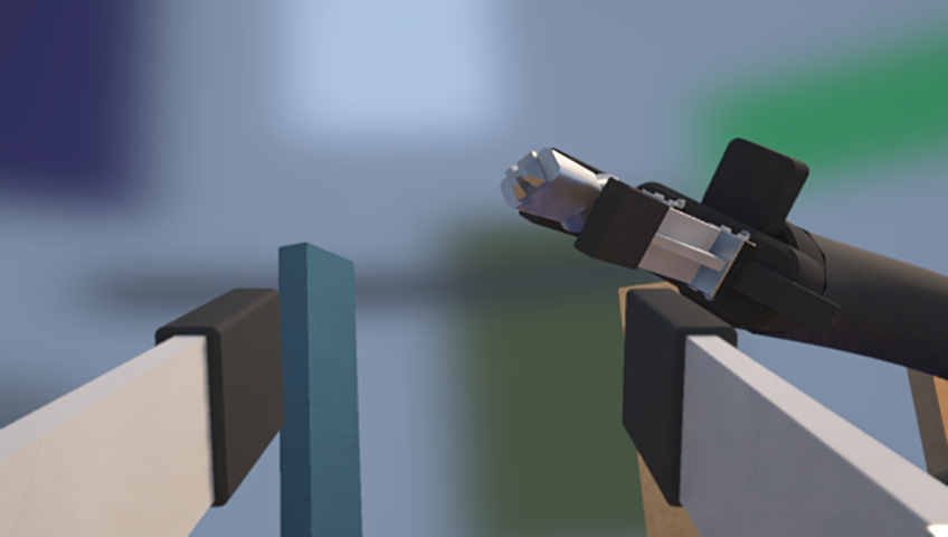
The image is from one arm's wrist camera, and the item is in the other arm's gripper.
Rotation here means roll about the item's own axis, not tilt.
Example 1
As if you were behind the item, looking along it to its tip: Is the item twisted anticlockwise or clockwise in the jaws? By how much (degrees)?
32° anticlockwise
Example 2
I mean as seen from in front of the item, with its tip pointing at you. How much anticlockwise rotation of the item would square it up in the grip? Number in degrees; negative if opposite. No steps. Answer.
32
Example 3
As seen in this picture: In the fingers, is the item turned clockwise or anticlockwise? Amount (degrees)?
32° clockwise
